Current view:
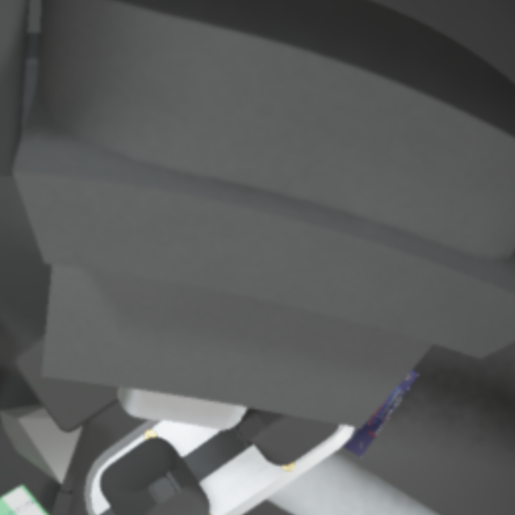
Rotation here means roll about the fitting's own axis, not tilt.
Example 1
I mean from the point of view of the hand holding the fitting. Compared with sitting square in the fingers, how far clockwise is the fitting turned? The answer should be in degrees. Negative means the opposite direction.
6

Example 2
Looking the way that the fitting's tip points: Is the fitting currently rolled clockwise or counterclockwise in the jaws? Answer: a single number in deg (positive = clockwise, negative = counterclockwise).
6
